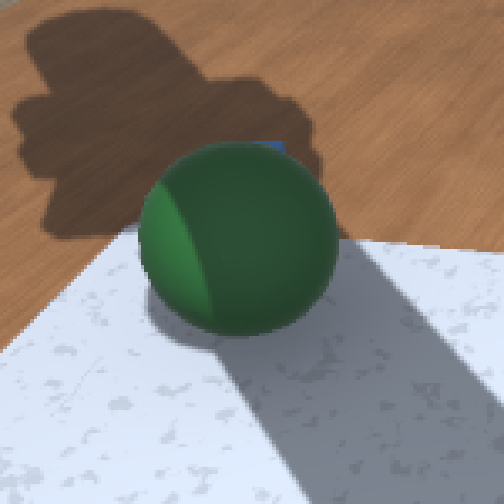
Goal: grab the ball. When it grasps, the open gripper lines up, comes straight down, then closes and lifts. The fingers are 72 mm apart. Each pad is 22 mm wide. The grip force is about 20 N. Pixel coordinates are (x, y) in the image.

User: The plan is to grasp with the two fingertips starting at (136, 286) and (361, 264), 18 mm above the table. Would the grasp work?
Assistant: Yes
